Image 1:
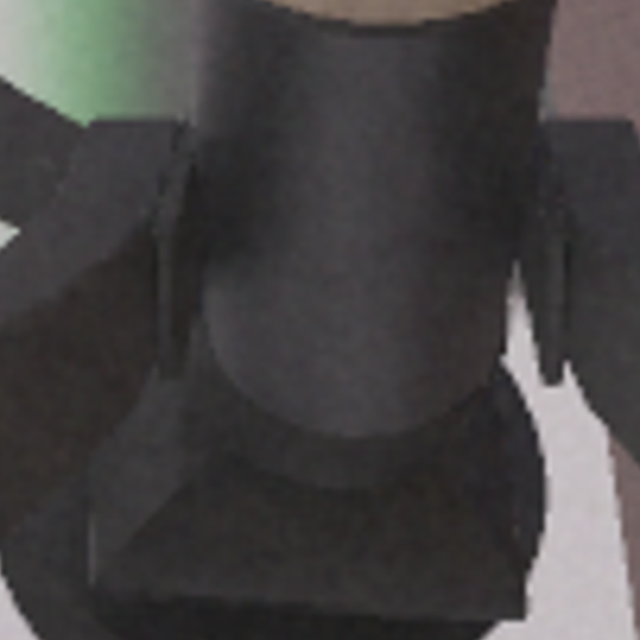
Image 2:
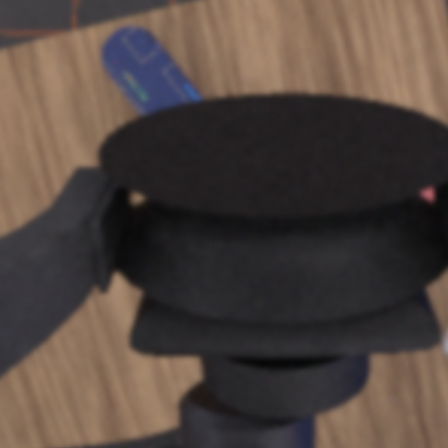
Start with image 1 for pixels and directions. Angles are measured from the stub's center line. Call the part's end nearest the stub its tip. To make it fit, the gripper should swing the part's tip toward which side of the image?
Left
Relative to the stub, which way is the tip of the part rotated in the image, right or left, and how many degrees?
Right, 13 degrees
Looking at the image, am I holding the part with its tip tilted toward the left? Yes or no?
No
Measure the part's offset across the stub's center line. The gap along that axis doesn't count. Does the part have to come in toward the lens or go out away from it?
in
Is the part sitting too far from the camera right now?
Yes
